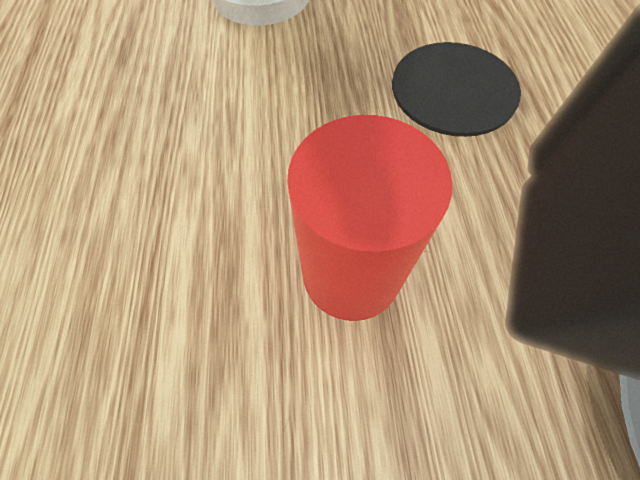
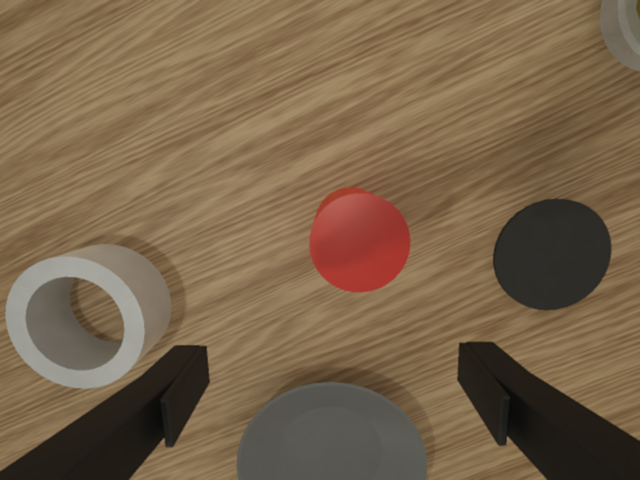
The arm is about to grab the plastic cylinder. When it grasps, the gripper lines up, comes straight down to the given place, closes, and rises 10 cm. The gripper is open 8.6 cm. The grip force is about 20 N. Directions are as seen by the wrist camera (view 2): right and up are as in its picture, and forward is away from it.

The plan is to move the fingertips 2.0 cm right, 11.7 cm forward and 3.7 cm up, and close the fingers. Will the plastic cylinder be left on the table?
No.

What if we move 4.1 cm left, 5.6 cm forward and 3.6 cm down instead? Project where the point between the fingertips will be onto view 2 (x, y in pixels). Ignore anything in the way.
(245, 397)

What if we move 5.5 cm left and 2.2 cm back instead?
(140, 388)

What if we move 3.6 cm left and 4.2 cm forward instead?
(252, 331)

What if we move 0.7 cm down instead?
(332, 383)

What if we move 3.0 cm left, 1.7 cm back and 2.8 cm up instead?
(231, 289)

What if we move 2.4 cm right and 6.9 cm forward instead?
(371, 318)

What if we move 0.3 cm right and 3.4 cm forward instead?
(336, 336)

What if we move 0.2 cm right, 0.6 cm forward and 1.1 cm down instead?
(337, 388)
